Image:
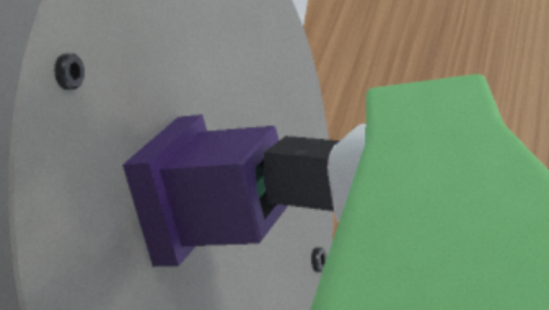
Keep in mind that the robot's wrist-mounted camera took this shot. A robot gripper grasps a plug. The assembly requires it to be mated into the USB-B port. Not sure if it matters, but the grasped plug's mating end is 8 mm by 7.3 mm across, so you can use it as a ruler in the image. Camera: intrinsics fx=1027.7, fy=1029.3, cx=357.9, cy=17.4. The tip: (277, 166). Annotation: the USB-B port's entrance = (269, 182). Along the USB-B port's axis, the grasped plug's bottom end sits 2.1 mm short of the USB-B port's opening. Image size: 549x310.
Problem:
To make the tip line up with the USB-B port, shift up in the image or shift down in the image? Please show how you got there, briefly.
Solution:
Tip at (277, 166), USB-B port at (269, 182)
Gap along the axis ≈ 2.1 mm
Pushed straight in, it lands at (264, 167)
Its miss has a component of 15.1 px up in the image
Scale that way ≈ 7.03 px/mm
Offset = 15.1 / 7.03 = 2.1 mm
Final answer: Down
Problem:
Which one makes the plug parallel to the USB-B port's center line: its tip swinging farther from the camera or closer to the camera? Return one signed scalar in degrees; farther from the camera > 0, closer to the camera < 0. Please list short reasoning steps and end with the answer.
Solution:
Tip at (277, 166)
10 mm back along its center line: (338, 173)
If it were straight, that would be at (342, 162)
The difference has a component of 3.5 px closer to the camera
At about 2.76 px/mm, that's 3.5 / 2.76 = 1.3 mm
Its back end leans asin(1.3 / 10) = 7° that way, so its tip points farther from the camera
Final answer: -7
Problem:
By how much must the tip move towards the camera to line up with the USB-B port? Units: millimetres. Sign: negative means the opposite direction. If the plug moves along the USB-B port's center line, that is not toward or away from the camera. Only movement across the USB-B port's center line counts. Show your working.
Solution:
Tip at (277, 166), USB-B port at (269, 182)
Gap along the axis ≈ 2.1 mm
Pushed straight in, it lands at (264, 167)
Its miss has a component of 4.2 px closer to the camera
Scale that way ≈ 3.11 px/mm
Offset = 4.2 / 3.11 = 1.4 mm
Final answer: -1.4
